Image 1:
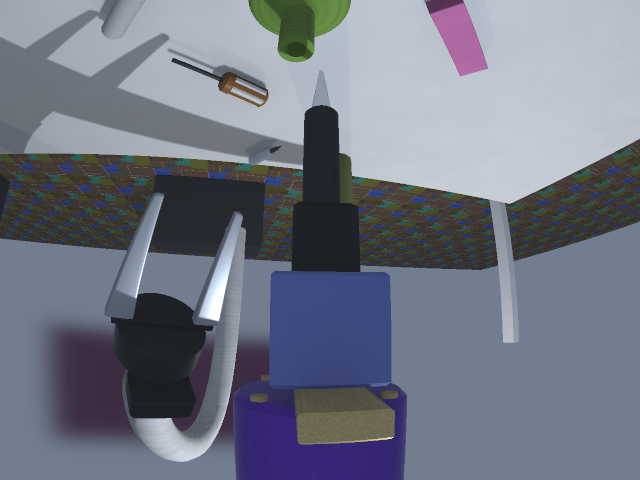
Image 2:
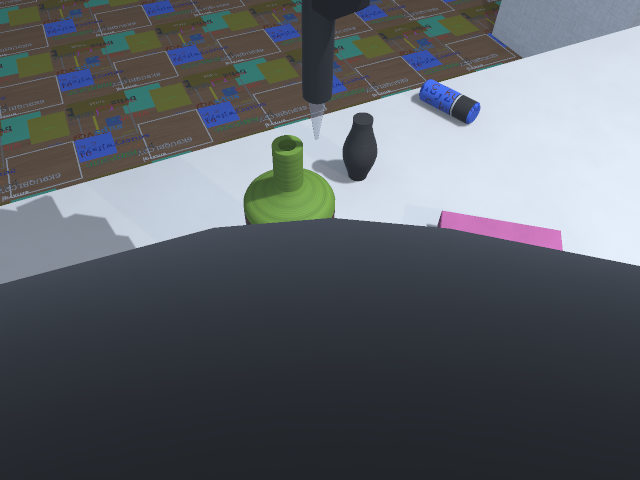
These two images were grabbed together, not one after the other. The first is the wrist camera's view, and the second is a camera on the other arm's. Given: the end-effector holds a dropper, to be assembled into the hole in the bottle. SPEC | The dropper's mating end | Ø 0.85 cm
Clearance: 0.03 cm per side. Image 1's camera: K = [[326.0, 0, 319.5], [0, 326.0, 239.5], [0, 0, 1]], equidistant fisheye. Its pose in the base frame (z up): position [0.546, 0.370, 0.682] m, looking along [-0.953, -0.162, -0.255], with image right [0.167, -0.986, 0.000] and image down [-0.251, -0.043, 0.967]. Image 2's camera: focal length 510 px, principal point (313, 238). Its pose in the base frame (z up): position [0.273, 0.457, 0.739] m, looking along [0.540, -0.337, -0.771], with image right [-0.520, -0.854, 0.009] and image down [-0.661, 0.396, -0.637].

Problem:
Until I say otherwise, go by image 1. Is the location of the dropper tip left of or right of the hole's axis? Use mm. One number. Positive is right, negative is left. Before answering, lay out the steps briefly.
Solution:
Leading end at (321, 71), hole at (295, 49)
Gap along the axis ≈ 4.4 mm
Pushed straight in, it lands at (321, 64)
Its miss has a component of 25.7 px right
Scale that way ≈ 2.3 px/mm
Offset = 25.7 / 2.3 = 11.2 mm
=> 11.2
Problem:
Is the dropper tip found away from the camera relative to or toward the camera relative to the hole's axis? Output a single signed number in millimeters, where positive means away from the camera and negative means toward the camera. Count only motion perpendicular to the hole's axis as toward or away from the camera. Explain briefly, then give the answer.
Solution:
Image 1: leading end at (321, 71), hole at (295, 49)
Image 2: leading end at (316, 138), hole at (287, 145)
Let g be the gap along the axis, d the offset away from image 1's camera, and s the offset to the right in image 1
s ≈ 11.2 mm
In image 1 it looks 9.3 mm out along the axis: 0.67 g + 0.74 d - 0.04 s = 9.3
In image 2 it looks 2.6 mm out along the axis: 0.77 g - 0.53 d + 0.37 s = 2.6
Solving: g = 4.4 mm, d = 9.2 mm
=> 9.2
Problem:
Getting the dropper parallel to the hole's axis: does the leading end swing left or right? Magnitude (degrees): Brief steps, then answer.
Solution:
Leading end at (321, 71)
50 mm back along its center line: (321, 169)
If it were straight, that would be at (321, 169)
The difference has a component of 0.0 px right
At about 2.73 px/mm, that's 0.0 / 2.73 = 0.0 mm
Its rear end leans asin(0.0 / 50) = 0° that way
=> 0 degrees
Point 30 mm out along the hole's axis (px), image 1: (292, 101)
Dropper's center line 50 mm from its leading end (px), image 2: (318, 44)
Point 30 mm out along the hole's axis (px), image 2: (285, 93)
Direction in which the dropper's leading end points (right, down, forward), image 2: [-0.01, 0.64, 0.77]
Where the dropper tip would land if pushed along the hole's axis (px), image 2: (316, 145)
